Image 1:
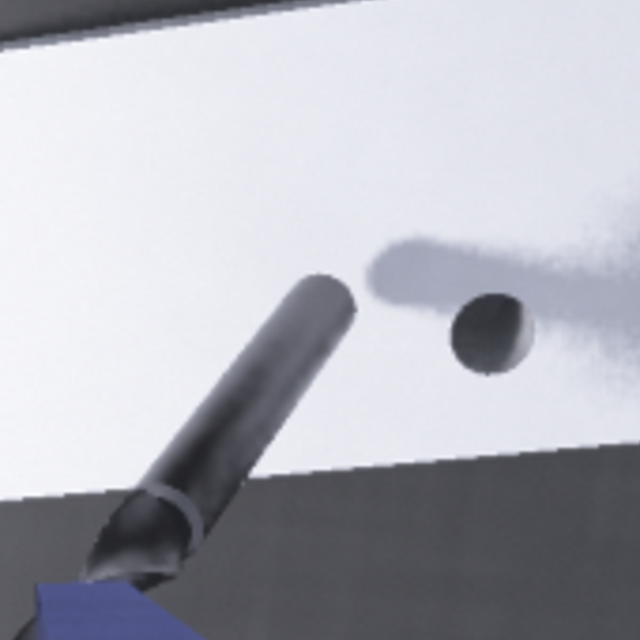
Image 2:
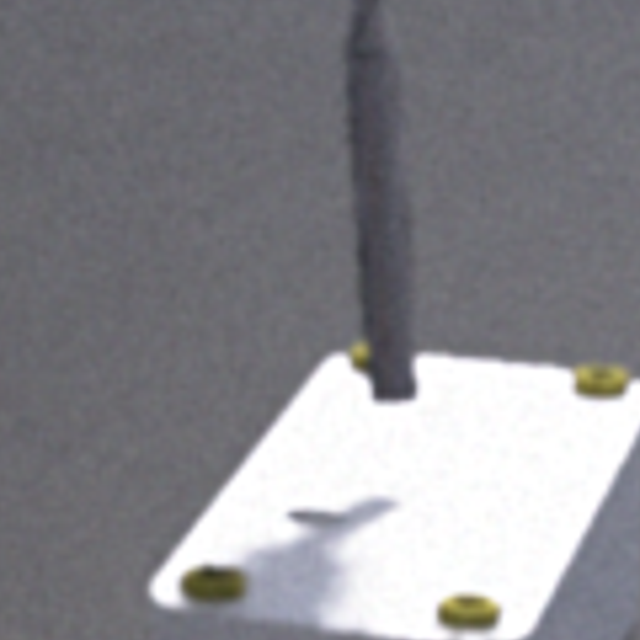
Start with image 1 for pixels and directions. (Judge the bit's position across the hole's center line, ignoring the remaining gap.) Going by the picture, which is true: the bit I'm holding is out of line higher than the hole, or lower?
higher
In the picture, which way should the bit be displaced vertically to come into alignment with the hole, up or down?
Down
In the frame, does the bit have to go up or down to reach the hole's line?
It has to go down in the frame.
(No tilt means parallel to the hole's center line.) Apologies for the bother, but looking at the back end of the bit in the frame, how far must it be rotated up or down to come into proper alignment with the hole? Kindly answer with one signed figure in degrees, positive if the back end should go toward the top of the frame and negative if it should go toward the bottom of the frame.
+13°
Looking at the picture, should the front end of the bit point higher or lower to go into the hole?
lower
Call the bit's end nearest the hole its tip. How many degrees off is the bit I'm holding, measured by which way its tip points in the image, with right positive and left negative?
16°
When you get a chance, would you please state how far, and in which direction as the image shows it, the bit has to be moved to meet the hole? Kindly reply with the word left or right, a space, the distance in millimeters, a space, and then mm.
right 13.1 mm
